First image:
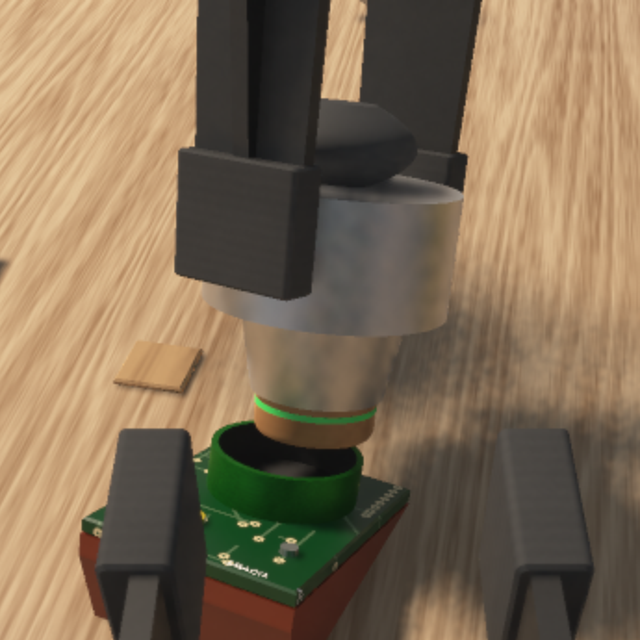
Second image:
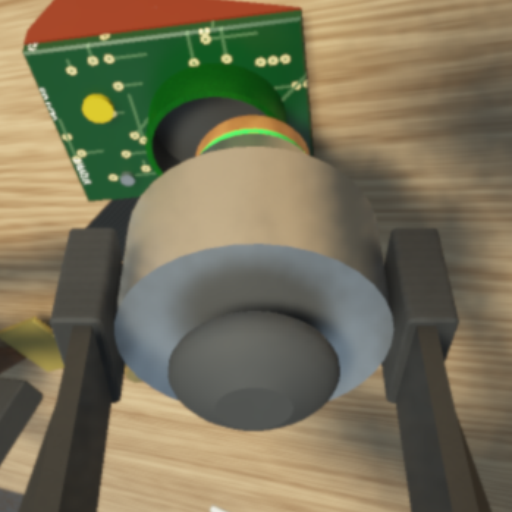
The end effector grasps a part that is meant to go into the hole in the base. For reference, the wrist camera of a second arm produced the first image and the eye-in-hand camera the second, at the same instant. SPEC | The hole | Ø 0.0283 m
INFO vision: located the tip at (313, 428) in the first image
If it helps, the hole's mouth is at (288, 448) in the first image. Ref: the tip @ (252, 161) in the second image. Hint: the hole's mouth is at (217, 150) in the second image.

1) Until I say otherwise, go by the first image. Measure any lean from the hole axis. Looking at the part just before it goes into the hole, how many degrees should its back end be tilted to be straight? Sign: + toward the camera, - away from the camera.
+2°

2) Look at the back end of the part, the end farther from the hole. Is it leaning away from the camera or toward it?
Away

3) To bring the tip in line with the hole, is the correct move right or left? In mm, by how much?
4.5 mm left

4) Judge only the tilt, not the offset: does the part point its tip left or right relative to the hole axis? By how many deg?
3 degrees right

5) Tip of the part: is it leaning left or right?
Right.

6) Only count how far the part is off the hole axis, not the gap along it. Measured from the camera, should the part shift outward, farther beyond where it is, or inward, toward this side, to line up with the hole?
Inward

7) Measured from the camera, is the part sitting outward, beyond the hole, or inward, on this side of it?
Outward
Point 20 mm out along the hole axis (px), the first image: (302, 353)
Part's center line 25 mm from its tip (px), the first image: (324, 308)
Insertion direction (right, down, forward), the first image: [-0.15, 0.88, 0.45]
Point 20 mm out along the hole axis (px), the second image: (215, 217)
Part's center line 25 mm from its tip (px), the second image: (253, 243)
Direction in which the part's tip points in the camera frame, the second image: [0.00, -0.77, 0.64]
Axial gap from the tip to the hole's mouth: 2.7 mm
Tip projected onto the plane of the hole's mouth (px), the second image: (252, 152)
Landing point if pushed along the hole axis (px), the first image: (311, 440)

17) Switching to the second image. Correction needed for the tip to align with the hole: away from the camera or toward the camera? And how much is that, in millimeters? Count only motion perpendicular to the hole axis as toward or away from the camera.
0.5 mm toward
